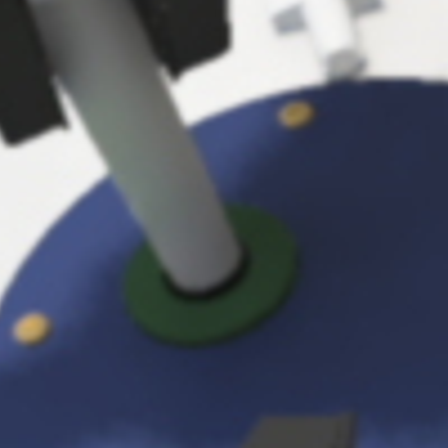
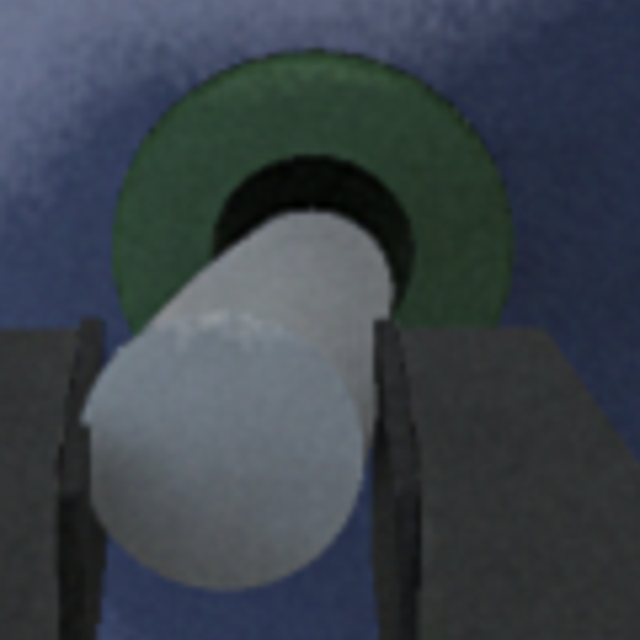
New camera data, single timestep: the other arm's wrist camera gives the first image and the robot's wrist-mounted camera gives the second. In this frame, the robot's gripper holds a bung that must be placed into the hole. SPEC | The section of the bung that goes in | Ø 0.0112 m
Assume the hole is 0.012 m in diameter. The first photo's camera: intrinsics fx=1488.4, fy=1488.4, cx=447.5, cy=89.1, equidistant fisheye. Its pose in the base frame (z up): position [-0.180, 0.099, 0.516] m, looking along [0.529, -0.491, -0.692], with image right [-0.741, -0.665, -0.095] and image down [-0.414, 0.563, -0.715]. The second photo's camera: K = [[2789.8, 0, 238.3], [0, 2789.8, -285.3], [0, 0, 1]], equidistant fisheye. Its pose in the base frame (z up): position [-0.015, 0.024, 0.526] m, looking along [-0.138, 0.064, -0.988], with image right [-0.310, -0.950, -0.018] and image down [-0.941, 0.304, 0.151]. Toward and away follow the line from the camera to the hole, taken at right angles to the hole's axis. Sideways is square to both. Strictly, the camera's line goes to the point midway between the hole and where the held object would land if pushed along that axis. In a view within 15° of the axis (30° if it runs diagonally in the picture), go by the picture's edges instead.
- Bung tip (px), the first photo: x=205, y=263
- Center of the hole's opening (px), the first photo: x=206, y=267
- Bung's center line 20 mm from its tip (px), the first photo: x=144, y=143
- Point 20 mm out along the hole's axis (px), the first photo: x=162, y=155
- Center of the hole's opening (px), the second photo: x=312, y=253
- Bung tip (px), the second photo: x=310, y=291
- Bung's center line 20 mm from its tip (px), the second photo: x=277, y=350
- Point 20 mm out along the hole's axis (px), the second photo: x=305, y=357
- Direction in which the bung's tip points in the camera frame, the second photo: [0.11, 0.06, 0.99]
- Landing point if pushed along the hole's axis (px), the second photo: x=311, y=280
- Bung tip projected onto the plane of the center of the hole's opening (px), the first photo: x=210, y=275
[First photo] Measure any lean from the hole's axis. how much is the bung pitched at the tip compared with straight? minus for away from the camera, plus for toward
+7°
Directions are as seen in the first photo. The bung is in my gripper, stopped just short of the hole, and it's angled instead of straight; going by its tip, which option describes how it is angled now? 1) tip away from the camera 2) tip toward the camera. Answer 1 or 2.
2
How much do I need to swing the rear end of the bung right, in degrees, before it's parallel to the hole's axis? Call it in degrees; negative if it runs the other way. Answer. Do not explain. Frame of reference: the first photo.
5
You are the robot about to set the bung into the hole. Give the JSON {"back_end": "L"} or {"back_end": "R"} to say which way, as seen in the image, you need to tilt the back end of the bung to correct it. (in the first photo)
{"back_end": "R"}
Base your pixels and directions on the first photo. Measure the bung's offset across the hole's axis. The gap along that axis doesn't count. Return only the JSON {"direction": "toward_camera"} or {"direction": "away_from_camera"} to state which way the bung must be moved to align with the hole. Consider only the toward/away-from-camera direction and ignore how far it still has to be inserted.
{"direction": "away_from_camera"}
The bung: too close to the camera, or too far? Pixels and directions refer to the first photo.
Too close
